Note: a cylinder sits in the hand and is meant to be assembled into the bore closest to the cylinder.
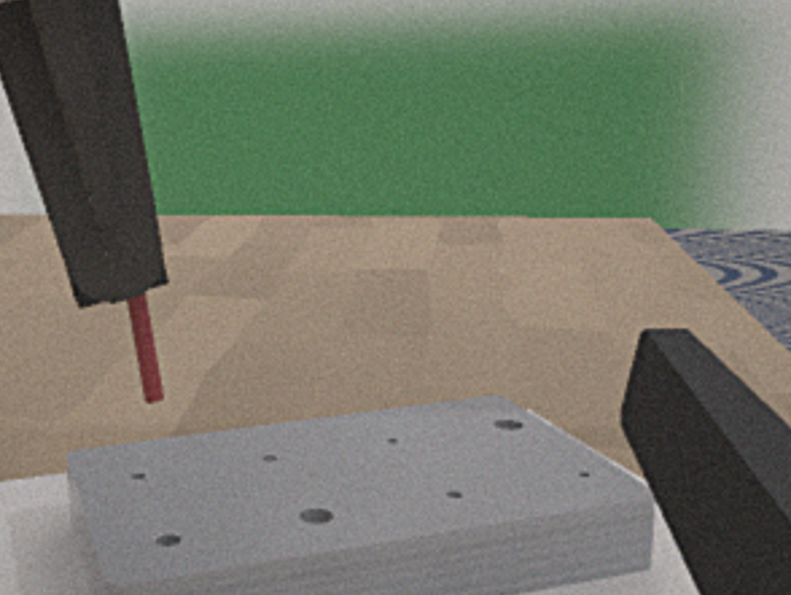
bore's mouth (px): (167, 539)
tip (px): (154, 399)
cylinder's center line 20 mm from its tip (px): (138, 307)
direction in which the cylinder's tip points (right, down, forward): [0.15, 0.97, 0.21]
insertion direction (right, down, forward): [0.03, 0.98, 0.21]
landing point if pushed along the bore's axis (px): (160, 528)

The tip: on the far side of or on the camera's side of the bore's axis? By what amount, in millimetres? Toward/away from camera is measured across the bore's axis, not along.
far side, 5.1 mm

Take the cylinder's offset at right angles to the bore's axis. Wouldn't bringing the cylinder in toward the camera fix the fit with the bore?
Yes
